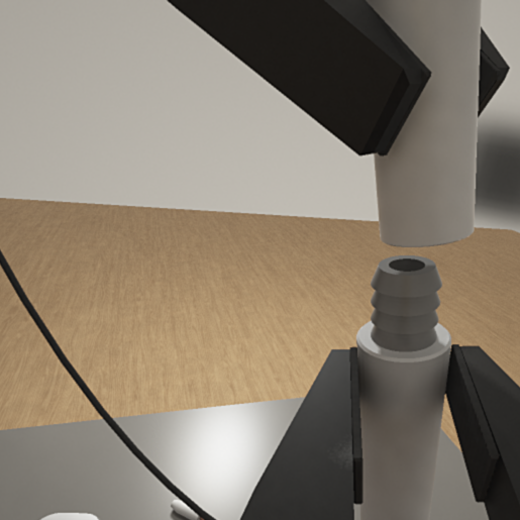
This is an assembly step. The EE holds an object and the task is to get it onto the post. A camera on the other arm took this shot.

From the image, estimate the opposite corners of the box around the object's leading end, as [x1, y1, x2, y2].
[380, 223, 473, 247]

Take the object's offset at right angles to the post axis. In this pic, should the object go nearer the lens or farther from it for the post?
Nearer

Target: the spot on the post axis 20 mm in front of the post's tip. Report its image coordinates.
[412, 162]

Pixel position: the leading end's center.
[425, 234]

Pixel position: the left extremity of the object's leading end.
[380, 238]

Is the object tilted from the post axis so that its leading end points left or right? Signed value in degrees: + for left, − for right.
-5

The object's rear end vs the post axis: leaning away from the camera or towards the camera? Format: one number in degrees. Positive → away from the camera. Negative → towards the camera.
3

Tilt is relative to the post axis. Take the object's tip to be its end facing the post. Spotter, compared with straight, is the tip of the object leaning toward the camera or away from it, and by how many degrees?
Toward the camera, 3°

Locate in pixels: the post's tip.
[406, 264]

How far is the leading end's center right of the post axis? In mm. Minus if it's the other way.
4

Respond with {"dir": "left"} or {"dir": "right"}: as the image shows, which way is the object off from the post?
{"dir": "right"}

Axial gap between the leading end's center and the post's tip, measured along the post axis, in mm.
6 mm

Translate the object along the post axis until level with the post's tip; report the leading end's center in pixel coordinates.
[423, 263]

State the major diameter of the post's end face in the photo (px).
57 px

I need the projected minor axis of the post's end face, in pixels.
20 px

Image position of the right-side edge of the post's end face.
[435, 265]

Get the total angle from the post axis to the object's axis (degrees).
6°
